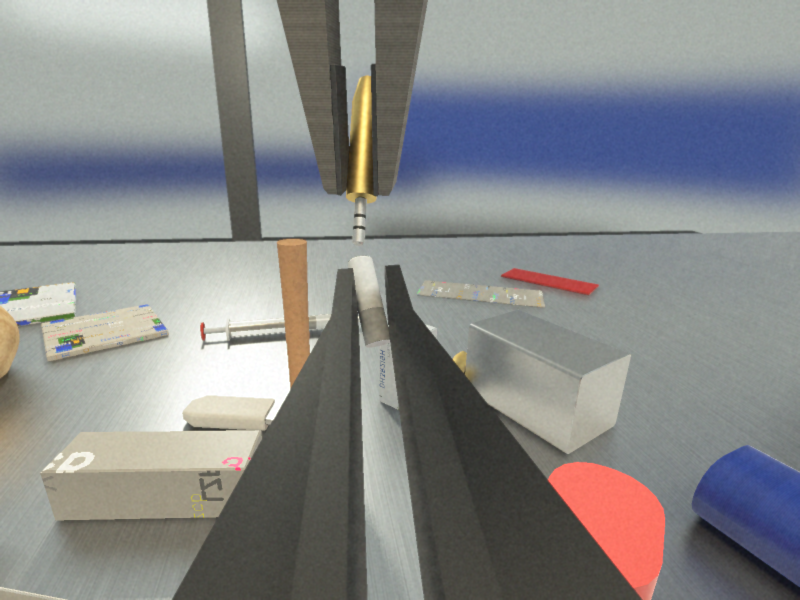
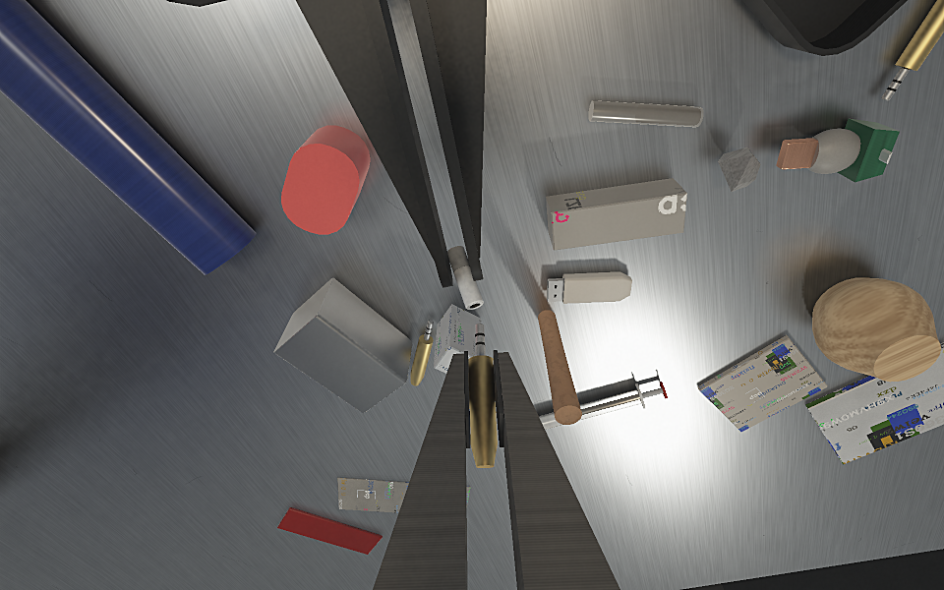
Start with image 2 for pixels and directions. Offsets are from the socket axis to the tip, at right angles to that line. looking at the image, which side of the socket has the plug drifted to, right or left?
left
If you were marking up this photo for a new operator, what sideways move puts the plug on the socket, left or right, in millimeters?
Right, 0.8 mm
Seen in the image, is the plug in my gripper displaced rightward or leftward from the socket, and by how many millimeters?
Leftward, 0.8 mm
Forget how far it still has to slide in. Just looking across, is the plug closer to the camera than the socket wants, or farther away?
farther away
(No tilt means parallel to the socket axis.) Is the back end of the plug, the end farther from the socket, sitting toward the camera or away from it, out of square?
Toward the camera
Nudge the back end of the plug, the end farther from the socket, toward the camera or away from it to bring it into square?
Away from it
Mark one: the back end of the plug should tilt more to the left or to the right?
right
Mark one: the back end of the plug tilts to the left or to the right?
left
